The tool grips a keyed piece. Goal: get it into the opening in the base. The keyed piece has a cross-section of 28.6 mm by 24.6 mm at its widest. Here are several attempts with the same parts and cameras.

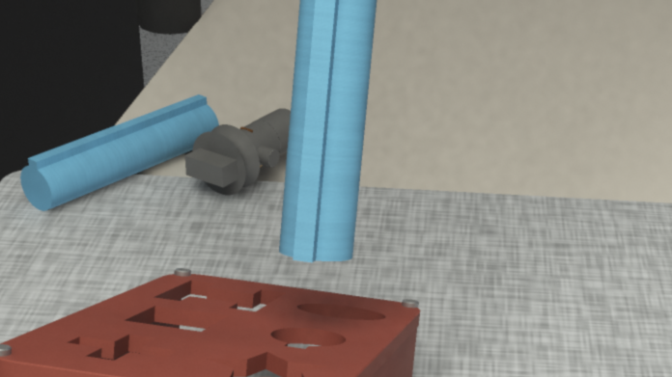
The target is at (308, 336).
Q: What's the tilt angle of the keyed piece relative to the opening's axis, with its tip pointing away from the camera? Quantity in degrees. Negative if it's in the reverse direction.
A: 0
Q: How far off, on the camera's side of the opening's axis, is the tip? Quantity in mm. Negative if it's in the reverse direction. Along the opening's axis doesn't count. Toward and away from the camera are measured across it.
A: 0.0

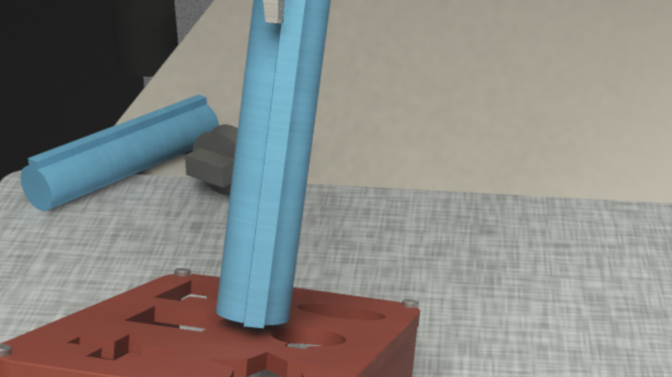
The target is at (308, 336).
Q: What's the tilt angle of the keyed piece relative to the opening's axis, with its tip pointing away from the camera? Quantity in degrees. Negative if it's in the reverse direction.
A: 1
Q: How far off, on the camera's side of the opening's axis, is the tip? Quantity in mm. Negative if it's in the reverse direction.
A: -5.2

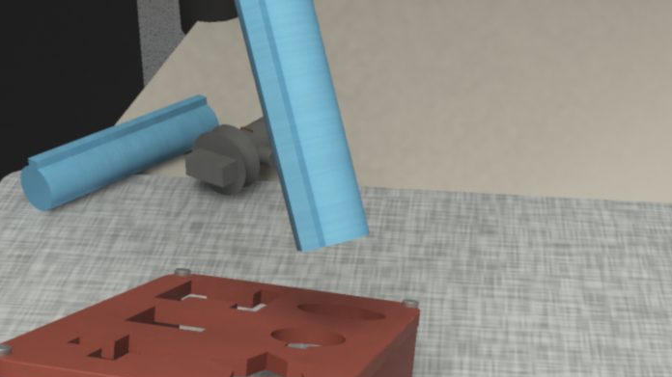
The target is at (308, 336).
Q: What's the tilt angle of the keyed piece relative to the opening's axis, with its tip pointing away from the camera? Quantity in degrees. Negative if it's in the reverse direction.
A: -6
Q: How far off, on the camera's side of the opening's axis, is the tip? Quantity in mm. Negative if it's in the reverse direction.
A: 4.3

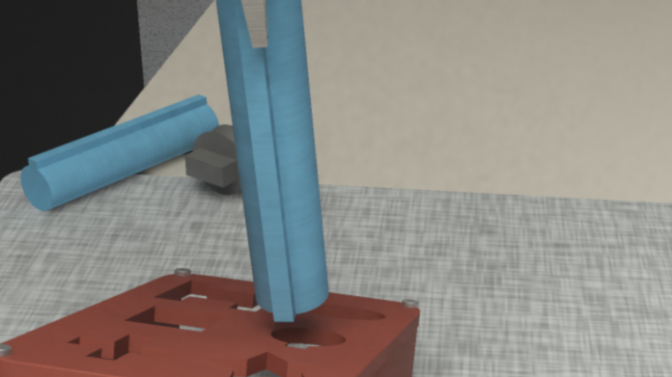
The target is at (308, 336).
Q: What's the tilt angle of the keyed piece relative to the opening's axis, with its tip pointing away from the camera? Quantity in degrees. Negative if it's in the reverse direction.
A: 22
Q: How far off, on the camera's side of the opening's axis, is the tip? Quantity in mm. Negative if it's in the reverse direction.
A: -1.3
